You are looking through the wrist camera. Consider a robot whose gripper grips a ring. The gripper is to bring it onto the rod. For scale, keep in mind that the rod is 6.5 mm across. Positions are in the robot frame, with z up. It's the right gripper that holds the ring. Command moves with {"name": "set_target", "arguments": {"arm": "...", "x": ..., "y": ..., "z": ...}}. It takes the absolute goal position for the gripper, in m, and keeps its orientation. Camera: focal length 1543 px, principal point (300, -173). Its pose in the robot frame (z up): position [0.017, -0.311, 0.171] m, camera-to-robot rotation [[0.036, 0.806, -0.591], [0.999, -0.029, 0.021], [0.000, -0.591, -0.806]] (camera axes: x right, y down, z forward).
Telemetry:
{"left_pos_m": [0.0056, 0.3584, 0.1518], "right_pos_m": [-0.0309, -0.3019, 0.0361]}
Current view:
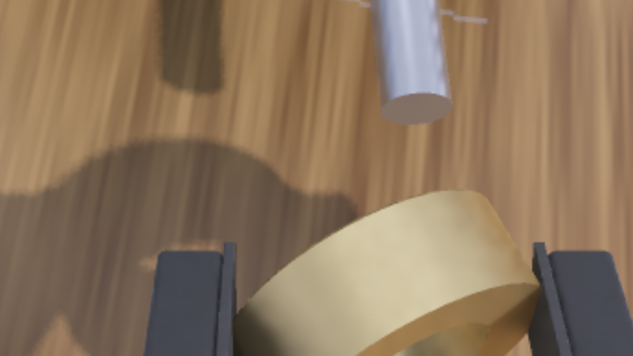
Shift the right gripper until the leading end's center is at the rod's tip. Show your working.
Now at [-0.0309, -0.3019, 0.0361]
Move by [-0.0135, 0.0058, 0.0055]
x: -0.0309 - 0.0135 = -0.0444
y: -0.3019 + 0.0058 = -0.2961
z: 0.0361 + 0.0055 = 0.0416
Answer: {"name": "set_target", "arguments": {"arm": "right", "x": -0.0444, "y": -0.2961, "z": 0.0416}}
